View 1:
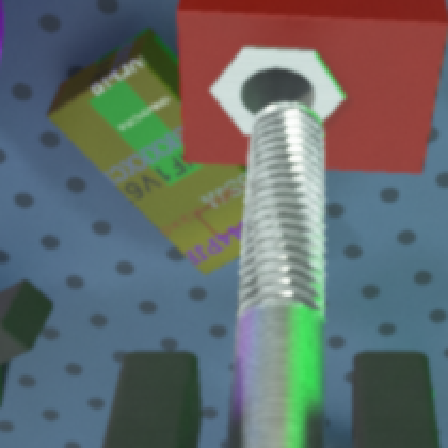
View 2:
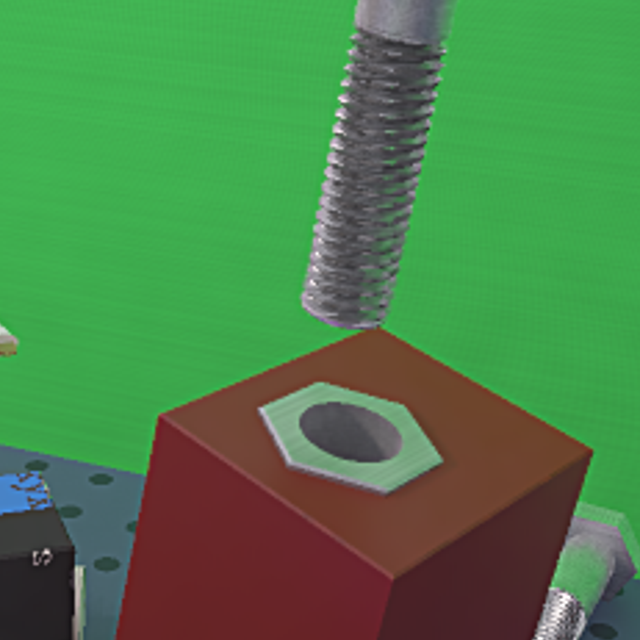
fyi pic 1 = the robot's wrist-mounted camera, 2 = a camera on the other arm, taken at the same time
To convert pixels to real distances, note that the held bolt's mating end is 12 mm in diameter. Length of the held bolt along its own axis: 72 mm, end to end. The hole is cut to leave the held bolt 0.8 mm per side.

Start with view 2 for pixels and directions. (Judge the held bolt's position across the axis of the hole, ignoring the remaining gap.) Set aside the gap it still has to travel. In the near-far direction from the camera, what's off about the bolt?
It's too far from the camera.
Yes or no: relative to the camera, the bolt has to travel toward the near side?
Yes
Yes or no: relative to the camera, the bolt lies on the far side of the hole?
Yes
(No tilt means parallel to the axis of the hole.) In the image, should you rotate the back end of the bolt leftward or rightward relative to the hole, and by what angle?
Rightward, 2°
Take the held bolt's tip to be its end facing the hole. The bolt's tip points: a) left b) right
b
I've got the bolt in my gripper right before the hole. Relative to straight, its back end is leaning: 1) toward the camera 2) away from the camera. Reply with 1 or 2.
2
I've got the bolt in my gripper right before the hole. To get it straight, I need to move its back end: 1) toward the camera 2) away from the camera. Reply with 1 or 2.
1
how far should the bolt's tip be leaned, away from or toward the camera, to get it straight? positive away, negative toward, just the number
+2°
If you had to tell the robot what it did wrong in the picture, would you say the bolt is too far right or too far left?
I'd say it's too far left.
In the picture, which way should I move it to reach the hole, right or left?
right
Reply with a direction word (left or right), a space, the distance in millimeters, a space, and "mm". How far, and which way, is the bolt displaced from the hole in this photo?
left 4 mm
